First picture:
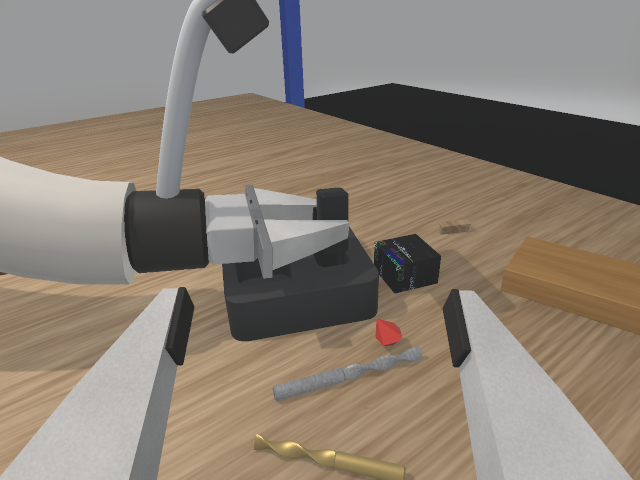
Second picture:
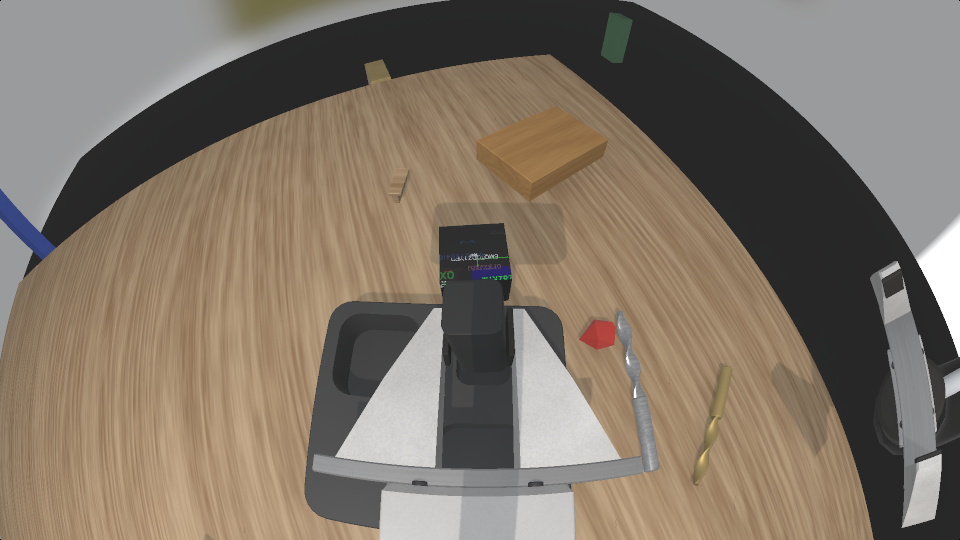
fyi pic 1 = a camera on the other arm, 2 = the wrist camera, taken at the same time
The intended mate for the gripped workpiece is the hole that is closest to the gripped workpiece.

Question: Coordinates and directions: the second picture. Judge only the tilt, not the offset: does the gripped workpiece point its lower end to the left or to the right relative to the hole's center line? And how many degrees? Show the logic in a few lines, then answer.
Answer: Lower end at x=483, y=350
30 mm back along its center line: x=476, y=322
If it were straight, that would be at x=484, y=324
The difference has a component of 8.6 px to the left
At about 2.82 px/mm, that's 8.6 / 2.82 = 3.0 mm
Its top leans asin(3.0 / 30) = 6° that way, so its lower end points to the right
Final answer: 6° right

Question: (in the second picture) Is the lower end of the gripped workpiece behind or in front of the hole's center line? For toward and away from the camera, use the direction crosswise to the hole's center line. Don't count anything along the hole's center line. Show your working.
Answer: The second picture: lower end at x=483, y=350, hole at x=483, y=359
The first picture: lower end at x=333, y=247, hole at x=331, y=257
Let g be the gap along the axis, d the offset away from the second picture's camera, and s the offset to the right in the second picture
s ≈ -0.1 mm
In the second picture it looks 3.8 mm out along the axis: 0.29 g + 0.96 d = 3.8
In the first picture it looks 7.0 mm out along the axis: 0.85 g + 0.11 d - 0.51 s = 7.0
Solving: g = 8.0 mm, d = 1.5 mm
Final answer: behind
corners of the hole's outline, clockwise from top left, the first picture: x=311, y=251, x=342, y=246, x=351, y=263, x=319, y=268
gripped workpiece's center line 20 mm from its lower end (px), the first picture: x=332, y=222
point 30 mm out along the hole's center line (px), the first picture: x=330, y=221
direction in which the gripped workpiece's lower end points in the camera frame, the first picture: [0.03, 0.92, 0.39]
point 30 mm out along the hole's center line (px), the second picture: x=484, y=336
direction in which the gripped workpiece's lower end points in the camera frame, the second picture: [0.10, 0.55, 0.83]
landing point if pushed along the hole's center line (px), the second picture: x=483, y=356
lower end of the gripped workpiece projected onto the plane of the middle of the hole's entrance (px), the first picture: x=333, y=256
